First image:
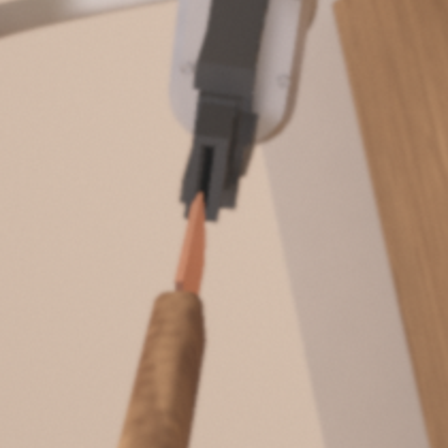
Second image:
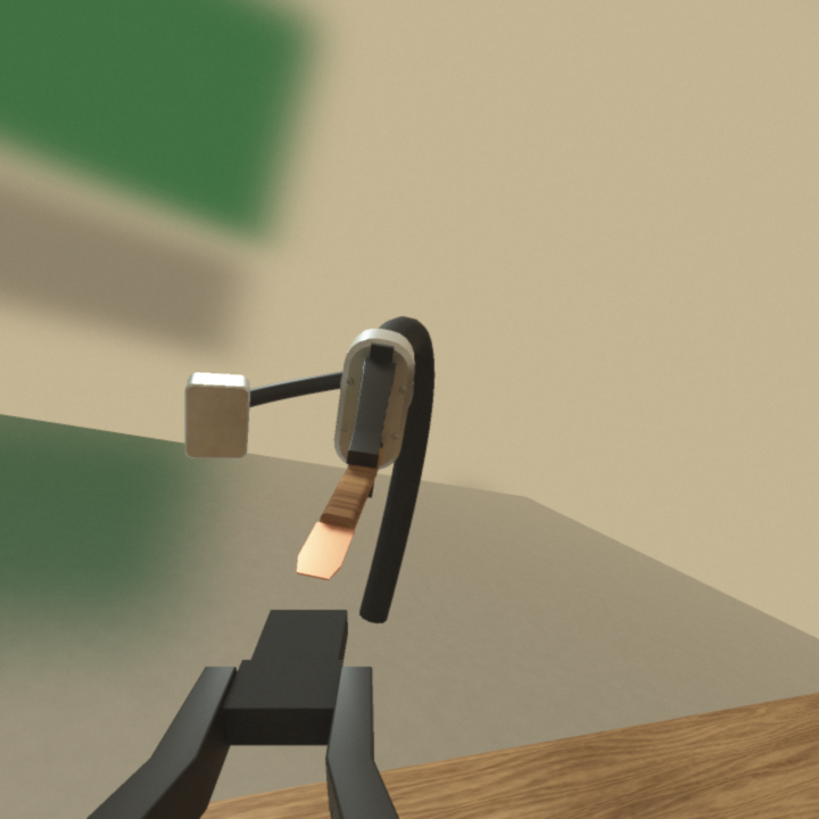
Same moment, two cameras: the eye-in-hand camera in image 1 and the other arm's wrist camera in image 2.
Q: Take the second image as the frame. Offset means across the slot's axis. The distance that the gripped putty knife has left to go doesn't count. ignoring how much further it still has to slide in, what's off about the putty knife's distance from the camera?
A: it's too far
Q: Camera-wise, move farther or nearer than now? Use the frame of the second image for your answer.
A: Nearer
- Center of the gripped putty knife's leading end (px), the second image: [312, 576]
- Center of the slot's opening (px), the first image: [205, 179]
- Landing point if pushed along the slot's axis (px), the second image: [297, 625]
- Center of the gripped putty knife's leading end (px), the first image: [202, 214]
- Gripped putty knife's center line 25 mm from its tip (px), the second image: [331, 535]
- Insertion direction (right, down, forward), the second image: [0.00, 0.30, -0.95]
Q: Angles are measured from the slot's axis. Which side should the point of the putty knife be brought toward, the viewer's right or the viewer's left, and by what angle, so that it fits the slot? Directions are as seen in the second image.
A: The viewer's right, 6°
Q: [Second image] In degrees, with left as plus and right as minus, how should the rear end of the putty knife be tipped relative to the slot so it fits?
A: +6°
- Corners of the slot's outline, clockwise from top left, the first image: [204, 147], [214, 149], [206, 210], [197, 209]
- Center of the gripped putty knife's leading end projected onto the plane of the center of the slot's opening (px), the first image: [213, 166]
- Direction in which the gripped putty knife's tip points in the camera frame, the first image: [-0.04, -0.41, 0.91]
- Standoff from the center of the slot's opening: 23 mm
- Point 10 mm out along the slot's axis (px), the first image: [200, 200]
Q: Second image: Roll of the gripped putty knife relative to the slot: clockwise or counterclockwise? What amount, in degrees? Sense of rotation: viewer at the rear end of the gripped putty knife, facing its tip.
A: 10 degrees counterclockwise
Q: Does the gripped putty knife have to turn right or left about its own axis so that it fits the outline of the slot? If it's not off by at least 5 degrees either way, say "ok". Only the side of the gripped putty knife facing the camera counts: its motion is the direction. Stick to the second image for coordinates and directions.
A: Left
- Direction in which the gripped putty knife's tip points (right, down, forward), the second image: [-0.10, 0.30, -0.95]
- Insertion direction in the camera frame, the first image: [-0.06, -0.32, 0.95]
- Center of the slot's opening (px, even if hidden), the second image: [309, 621]
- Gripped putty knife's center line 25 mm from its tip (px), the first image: [186, 293]
